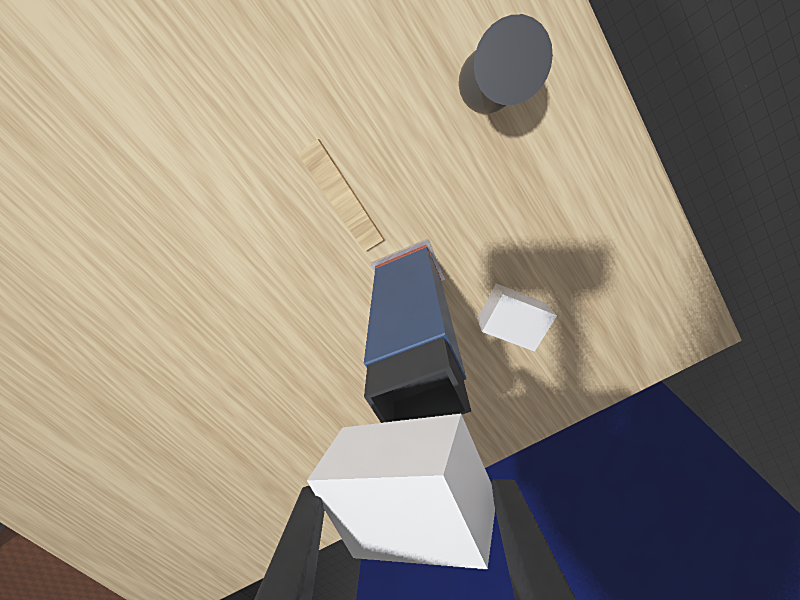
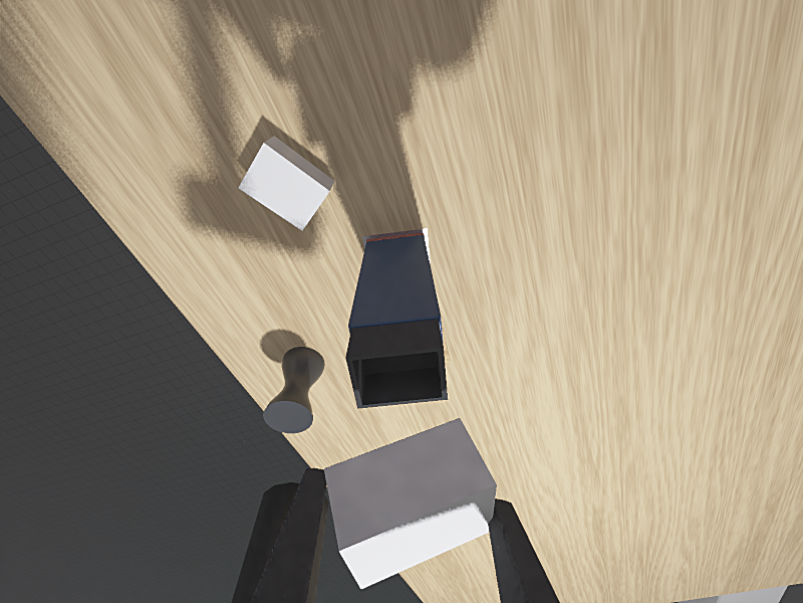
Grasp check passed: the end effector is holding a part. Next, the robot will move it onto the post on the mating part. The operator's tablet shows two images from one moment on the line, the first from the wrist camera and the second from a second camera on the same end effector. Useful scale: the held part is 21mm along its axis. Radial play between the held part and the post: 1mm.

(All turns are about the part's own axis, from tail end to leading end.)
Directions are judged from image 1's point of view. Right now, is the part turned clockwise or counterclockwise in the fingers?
Counterclockwise
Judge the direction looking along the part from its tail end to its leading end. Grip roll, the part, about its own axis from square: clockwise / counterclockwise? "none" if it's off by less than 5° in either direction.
Counterclockwise
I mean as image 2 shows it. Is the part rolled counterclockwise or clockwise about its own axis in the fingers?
Counterclockwise
